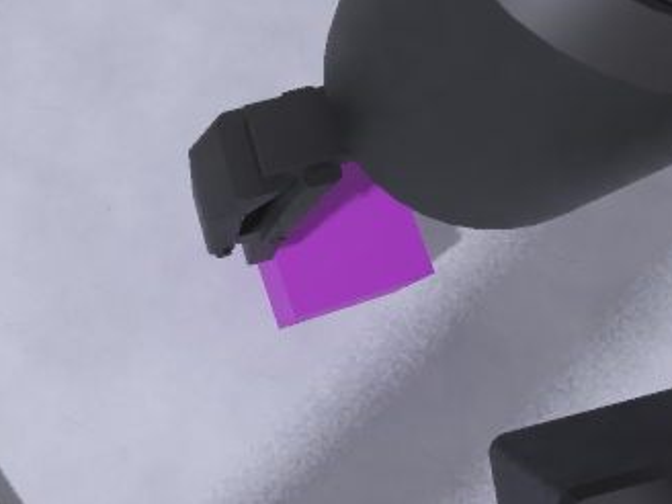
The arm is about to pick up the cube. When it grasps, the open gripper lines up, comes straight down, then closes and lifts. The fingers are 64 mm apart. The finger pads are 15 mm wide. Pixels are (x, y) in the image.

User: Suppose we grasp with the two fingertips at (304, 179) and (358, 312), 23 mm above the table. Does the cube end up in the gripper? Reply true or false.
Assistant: true
